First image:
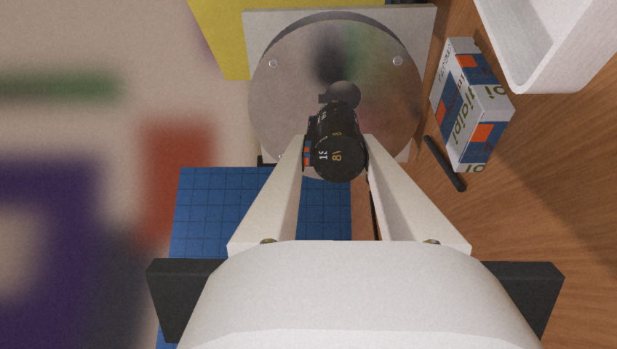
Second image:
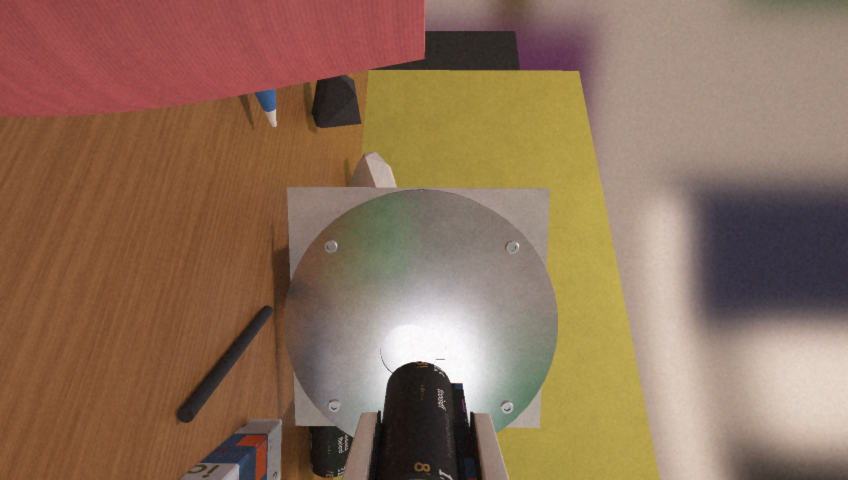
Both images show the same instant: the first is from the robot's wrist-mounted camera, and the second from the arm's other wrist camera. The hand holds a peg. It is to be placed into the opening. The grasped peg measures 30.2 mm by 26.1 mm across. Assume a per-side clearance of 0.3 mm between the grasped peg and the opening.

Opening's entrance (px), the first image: (342, 98)
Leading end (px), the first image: (336, 119)
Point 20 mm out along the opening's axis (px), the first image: (343, 111)
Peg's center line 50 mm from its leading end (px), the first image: (338, 154)
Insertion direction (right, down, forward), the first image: [0.04, -0.62, 0.78]
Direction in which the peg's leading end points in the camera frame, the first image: [0.05, -0.49, 0.87]
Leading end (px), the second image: (419, 388)
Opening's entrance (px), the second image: (408, 352)
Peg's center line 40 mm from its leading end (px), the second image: (418, 465)
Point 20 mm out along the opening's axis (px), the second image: (406, 370)
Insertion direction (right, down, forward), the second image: [0.01, -0.13, 0.99]
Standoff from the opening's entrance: 34 mm
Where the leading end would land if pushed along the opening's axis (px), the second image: (420, 355)
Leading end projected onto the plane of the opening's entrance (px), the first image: (334, 96)
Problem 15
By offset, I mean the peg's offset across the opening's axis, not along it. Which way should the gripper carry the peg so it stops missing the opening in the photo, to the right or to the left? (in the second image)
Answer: It should carry it to the left.
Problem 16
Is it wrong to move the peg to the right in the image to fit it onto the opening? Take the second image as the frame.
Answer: Yes
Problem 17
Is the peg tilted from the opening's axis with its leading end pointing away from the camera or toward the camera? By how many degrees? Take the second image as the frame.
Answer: Toward, 9°
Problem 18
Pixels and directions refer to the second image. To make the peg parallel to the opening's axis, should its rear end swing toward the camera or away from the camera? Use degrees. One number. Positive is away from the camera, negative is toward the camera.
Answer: -9
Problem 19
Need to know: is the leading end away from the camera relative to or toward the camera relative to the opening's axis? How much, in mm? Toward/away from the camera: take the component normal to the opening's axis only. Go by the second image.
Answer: Away, 1 mm
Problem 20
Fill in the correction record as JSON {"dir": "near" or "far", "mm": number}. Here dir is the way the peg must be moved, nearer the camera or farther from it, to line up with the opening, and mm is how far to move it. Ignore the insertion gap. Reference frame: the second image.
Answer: {"dir": "near", "mm": 1}
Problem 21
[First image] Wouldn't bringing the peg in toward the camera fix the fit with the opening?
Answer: No
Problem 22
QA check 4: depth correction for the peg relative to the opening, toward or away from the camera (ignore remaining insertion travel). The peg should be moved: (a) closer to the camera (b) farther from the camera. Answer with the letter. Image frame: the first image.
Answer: b
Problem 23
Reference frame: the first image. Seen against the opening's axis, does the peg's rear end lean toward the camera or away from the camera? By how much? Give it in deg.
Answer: Toward, 9°
